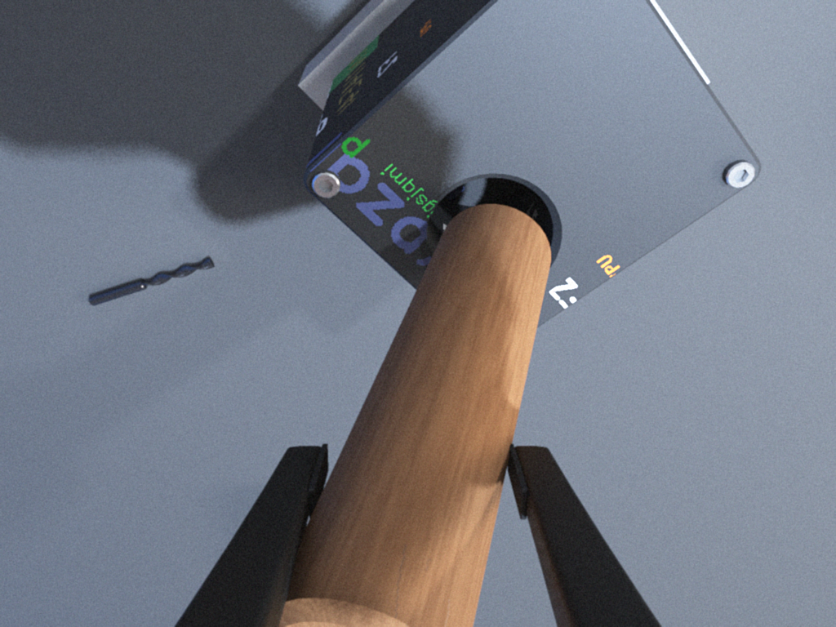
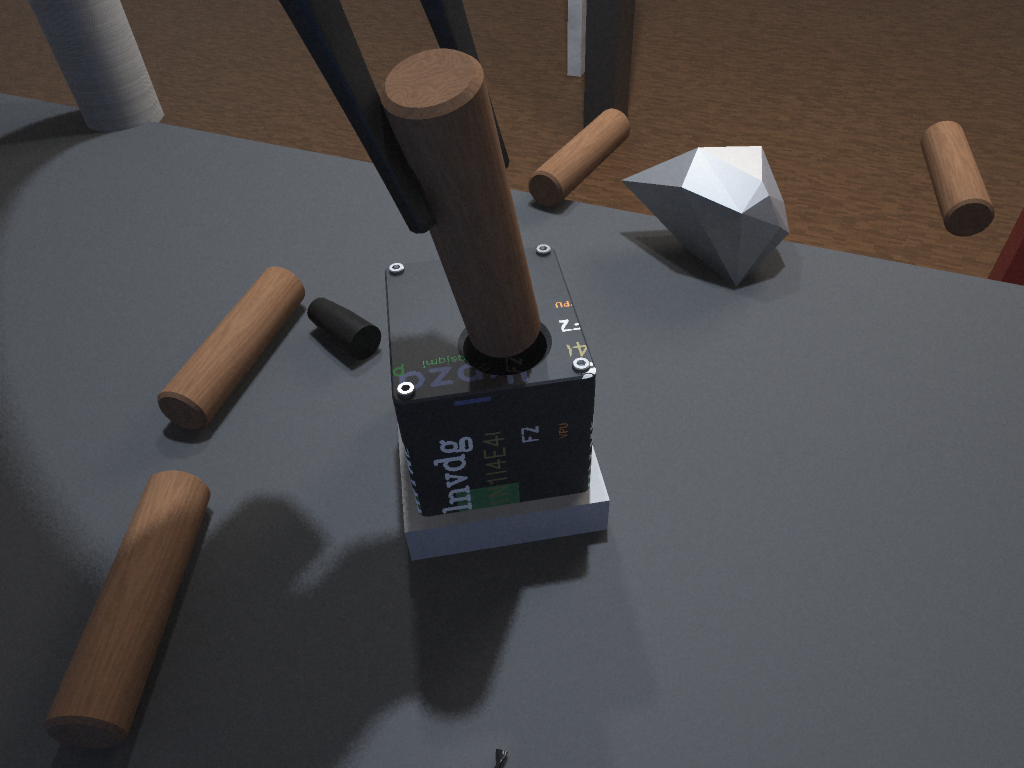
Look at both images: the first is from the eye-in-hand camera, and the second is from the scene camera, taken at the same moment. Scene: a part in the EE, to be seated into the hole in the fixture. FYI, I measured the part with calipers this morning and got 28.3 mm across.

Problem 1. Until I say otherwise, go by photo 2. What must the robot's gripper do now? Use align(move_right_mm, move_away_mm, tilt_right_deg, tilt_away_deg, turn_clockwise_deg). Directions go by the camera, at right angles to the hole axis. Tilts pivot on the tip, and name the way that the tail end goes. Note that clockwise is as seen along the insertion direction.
align(-0.7, -0.8, 8, 12, 0)
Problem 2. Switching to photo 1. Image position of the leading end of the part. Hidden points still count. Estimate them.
(496, 250)
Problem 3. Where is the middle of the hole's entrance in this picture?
(490, 239)
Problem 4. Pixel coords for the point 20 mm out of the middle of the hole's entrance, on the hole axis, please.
(496, 281)
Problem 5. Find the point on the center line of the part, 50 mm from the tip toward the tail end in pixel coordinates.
(454, 375)
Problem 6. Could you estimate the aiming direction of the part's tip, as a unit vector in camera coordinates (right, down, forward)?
[0.25, -0.57, 0.78]
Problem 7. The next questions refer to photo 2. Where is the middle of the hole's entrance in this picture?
(504, 342)
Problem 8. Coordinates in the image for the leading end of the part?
(505, 330)
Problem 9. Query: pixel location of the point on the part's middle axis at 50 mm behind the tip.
(479, 242)
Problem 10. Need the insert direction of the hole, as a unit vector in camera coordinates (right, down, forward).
[0.04, 0.71, 0.71]
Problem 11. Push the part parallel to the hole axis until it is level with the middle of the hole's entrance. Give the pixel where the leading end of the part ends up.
(506, 340)
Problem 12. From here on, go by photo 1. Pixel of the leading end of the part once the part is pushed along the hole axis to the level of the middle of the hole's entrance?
(494, 239)
